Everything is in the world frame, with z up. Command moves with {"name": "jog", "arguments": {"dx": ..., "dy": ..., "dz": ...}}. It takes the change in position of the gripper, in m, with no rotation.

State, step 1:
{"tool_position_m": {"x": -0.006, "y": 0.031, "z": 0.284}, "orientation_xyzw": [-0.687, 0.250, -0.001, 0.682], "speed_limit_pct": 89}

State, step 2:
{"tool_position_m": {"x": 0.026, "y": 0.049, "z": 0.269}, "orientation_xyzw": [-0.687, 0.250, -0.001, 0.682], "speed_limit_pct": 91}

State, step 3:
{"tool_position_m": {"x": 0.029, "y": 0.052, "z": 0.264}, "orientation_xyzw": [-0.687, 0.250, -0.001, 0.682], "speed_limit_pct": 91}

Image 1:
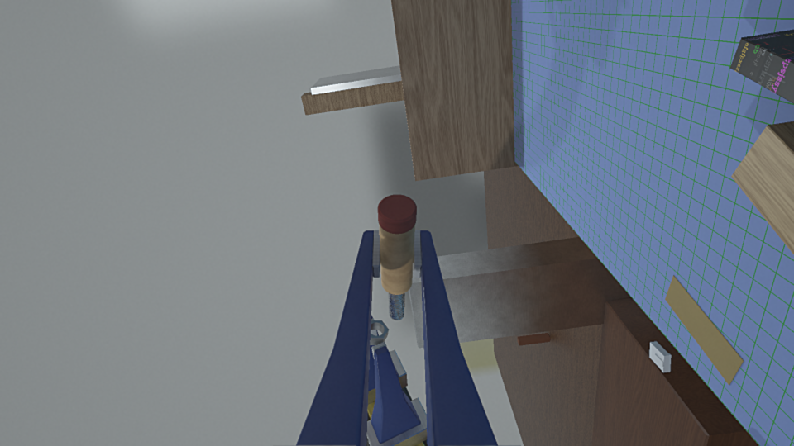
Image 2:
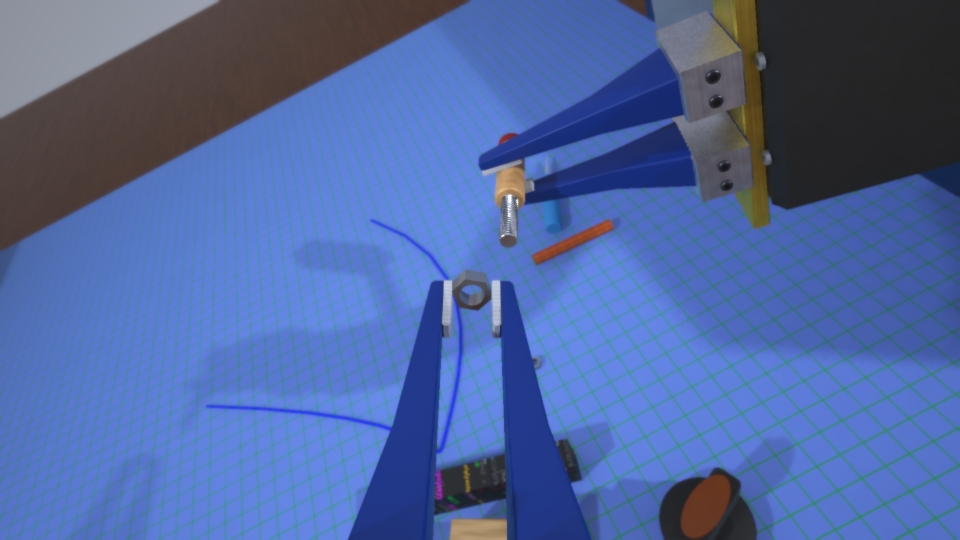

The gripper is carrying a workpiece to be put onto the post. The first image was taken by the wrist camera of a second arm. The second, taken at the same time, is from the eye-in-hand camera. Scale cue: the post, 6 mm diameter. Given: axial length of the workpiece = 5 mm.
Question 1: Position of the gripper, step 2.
{"x": 0.026, "y": 0.049, "z": 0.269}
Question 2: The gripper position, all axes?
{"x": 0.029, "y": 0.052, "z": 0.264}
